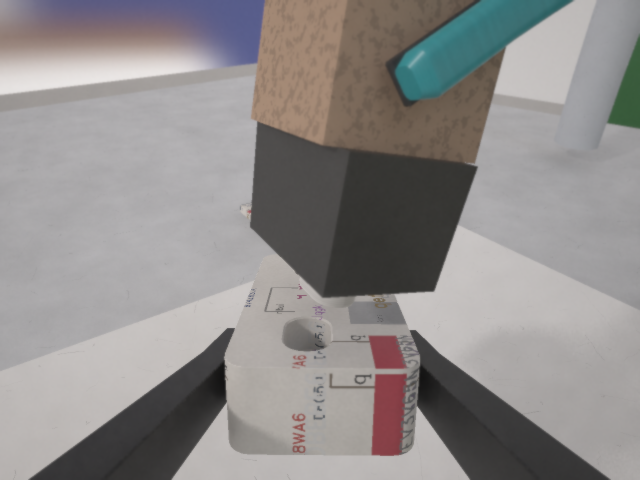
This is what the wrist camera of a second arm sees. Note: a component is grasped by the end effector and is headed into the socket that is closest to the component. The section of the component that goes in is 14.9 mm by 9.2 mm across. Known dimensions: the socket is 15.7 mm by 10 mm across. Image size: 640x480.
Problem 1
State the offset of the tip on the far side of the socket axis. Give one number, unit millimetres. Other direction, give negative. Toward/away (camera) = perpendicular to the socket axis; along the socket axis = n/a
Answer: 0.2
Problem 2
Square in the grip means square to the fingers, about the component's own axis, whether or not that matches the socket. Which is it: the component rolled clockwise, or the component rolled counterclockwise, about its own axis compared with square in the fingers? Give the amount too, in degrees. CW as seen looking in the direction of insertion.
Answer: 1.8° counterclockwise
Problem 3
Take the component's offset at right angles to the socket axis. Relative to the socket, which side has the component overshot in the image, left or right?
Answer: Right
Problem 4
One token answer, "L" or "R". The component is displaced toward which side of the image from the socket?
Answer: R
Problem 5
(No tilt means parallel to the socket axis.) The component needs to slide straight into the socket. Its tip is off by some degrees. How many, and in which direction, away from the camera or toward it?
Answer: 2.1 degrees, away from the camera.
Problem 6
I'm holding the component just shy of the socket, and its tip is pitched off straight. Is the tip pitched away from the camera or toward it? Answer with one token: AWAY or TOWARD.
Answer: AWAY
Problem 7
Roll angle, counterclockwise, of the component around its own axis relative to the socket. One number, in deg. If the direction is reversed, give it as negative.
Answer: 27.1
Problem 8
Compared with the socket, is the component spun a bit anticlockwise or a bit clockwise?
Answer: anticlockwise
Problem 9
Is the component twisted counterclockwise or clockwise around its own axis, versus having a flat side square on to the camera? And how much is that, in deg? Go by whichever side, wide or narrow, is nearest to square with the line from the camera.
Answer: 31.9° counterclockwise
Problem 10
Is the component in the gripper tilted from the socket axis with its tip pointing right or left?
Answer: left
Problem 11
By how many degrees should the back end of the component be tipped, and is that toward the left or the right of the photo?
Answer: 9.1°, toward the left.
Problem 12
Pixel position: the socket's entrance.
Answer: (307, 332)
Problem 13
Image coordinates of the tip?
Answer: (325, 292)
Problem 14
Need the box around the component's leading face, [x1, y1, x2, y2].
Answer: [300, 278, 352, 307]
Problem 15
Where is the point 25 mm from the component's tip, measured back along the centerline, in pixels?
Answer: (348, 175)
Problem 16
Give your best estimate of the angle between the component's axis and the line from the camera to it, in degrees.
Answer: 66.7
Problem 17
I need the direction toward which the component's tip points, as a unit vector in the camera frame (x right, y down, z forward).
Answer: [-0.17, 0.94, 0.29]
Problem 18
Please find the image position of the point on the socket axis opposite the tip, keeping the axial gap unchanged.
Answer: (307, 292)
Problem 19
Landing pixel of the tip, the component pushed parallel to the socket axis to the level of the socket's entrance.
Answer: (325, 332)
